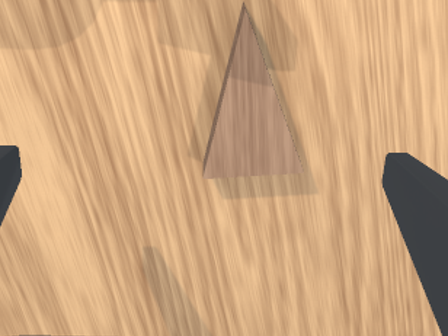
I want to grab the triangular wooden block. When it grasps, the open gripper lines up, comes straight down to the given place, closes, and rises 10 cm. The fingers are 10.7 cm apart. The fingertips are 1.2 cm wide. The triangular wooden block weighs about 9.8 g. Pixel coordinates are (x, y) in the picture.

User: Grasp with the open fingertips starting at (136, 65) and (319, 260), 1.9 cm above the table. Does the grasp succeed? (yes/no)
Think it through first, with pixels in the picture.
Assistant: Way in: clear.
Between the pads: nothing. They close 0.7 cm short of it.
Answer: no
